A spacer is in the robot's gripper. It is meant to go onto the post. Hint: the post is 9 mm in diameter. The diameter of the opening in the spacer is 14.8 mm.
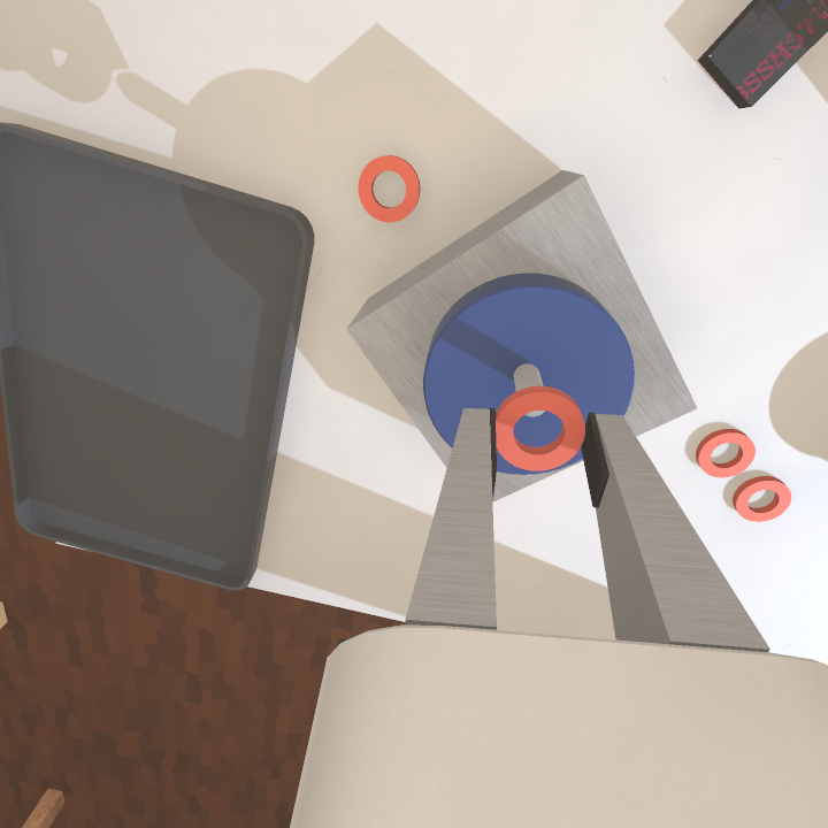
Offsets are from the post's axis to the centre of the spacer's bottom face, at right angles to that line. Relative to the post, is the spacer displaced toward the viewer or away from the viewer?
Away from the viewer
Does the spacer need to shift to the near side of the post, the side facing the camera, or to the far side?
near
